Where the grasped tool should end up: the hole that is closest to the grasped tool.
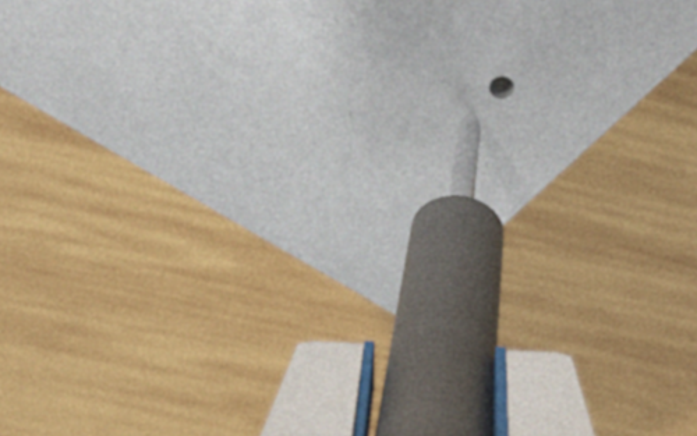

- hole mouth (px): (501, 87)
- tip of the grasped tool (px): (471, 109)
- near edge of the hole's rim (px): (501, 76)
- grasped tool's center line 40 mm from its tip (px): (442, 362)
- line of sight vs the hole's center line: 30.3°
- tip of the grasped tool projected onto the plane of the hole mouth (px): (471, 108)
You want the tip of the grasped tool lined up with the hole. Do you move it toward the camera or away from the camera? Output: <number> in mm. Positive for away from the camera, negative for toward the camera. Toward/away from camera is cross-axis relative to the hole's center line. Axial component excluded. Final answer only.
-2.7
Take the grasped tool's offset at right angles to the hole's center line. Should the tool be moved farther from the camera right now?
No
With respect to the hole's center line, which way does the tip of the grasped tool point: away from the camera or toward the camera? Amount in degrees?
toward, 0.4°
